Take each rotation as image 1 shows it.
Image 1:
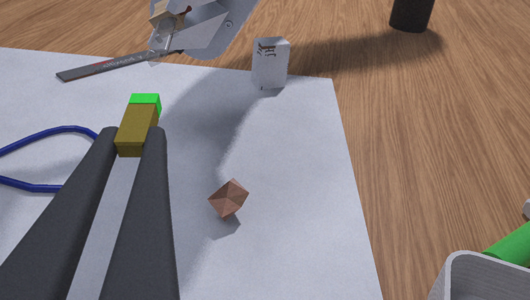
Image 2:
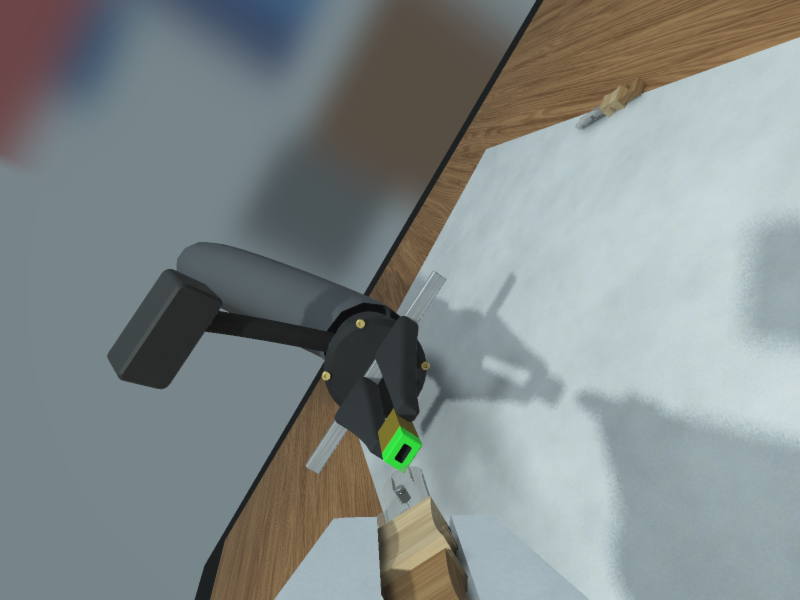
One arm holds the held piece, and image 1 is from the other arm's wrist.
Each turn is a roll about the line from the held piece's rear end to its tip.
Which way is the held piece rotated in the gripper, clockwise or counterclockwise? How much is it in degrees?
clockwise, 32°
